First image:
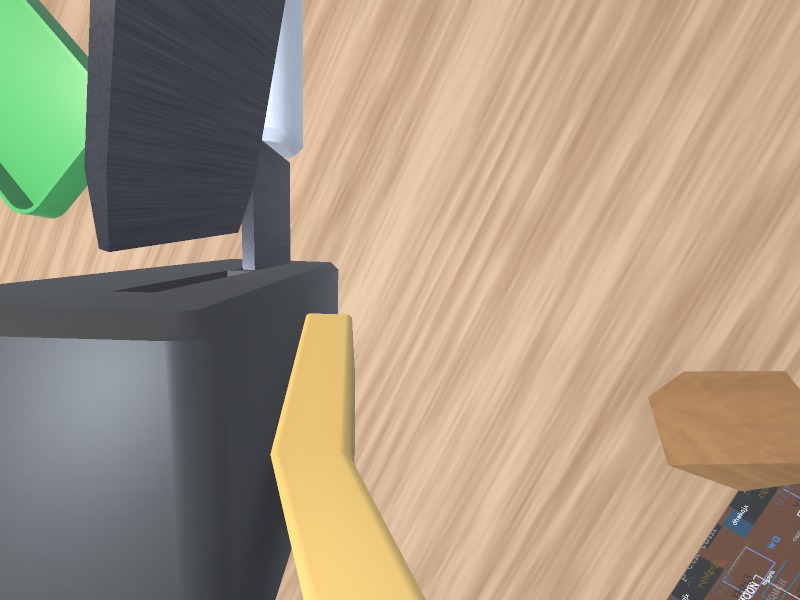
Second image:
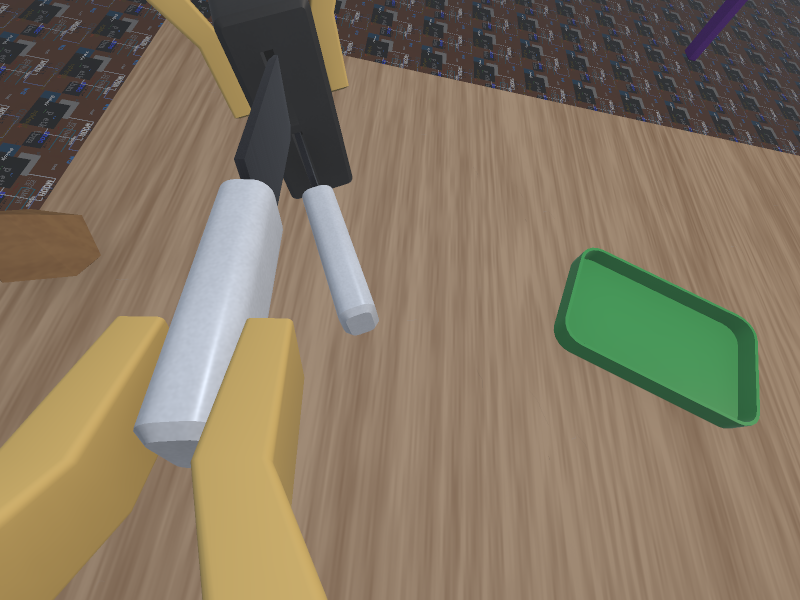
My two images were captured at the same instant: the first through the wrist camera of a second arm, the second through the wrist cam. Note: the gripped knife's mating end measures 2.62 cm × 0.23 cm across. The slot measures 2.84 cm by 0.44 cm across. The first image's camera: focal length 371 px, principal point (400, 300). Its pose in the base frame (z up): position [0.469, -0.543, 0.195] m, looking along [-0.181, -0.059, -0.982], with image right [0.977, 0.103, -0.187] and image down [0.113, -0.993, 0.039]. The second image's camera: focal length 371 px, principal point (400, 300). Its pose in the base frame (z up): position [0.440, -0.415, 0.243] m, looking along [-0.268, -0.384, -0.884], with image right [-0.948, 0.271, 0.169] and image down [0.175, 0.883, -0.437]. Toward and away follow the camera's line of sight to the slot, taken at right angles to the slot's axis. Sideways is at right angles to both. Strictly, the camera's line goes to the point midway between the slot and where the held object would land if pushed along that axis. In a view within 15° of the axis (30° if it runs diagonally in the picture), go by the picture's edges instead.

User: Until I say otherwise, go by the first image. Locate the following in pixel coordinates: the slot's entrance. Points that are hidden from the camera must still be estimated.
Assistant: (200, 278)

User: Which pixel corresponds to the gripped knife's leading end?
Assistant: (184, 238)

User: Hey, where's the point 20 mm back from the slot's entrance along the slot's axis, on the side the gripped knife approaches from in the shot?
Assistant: (193, 131)

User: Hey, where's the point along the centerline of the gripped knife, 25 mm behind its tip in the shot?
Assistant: (209, 28)

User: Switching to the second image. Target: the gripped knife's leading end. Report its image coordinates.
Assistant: (282, 92)

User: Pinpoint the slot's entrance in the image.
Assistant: (281, 91)

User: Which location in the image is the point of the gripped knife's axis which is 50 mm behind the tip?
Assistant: (261, 176)

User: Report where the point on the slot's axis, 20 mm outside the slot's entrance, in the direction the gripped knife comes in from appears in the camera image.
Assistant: (292, 124)

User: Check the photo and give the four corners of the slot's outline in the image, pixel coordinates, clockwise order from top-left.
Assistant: (259, 52), (272, 49), (299, 124), (288, 127)

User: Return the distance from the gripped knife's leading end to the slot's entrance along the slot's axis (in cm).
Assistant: 0.56 cm

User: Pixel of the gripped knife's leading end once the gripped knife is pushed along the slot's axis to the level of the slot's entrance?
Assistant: (280, 83)

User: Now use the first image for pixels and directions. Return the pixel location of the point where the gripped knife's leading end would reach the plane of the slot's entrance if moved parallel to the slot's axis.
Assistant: (186, 280)

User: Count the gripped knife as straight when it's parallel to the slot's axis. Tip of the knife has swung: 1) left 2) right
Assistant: 1

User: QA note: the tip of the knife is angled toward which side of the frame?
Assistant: Left

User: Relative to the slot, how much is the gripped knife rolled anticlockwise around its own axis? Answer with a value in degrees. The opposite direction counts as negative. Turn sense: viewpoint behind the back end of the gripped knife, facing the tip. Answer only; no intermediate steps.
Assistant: -9

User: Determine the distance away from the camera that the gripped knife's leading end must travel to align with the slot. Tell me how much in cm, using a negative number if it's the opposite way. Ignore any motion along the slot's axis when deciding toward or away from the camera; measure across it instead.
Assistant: +0.22

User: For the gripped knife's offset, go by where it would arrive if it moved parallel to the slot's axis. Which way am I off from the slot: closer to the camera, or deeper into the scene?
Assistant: Closer to the camera.

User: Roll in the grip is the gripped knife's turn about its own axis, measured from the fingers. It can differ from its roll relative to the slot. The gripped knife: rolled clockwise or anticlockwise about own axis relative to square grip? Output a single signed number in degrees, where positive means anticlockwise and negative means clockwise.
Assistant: 0

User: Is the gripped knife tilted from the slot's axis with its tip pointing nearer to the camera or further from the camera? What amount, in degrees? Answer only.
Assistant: Further, 15°

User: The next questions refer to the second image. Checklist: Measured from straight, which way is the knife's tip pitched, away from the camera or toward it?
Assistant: The tip is pitched 9° away from the camera.

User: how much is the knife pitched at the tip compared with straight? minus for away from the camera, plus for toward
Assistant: -9°
